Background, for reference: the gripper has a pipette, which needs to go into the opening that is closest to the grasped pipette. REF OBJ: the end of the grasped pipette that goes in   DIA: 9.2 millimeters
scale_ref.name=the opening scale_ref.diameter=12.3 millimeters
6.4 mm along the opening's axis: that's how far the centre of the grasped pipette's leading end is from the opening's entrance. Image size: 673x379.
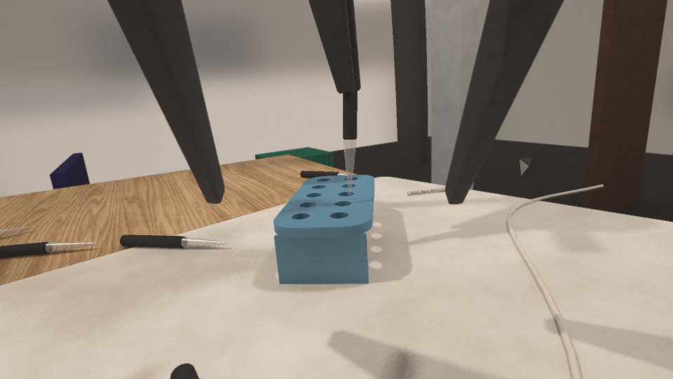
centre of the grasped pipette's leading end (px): (349,194)
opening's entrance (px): (342,203)
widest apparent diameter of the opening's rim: 17 px
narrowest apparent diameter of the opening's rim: 5 px
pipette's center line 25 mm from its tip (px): (349,159)
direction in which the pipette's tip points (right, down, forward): [0.00, 0.99, 0.14]
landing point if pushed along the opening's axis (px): (350,203)
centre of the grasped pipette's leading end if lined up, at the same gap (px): (342,195)
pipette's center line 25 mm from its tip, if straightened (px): (347,159)
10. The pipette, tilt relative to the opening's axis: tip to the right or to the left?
left
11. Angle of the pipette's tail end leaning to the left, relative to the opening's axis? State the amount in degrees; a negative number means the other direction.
-4
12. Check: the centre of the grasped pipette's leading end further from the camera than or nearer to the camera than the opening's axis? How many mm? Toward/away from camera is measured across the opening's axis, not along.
Hard to tell from this view: probably between 10.0 mm nearer and 1.0 mm further. I'd look again from closer, or from another side.
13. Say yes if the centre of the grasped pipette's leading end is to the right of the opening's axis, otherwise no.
yes
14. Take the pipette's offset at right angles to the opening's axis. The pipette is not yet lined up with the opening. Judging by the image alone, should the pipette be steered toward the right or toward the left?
Toward the left
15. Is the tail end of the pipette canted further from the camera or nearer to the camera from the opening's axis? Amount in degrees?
7° further
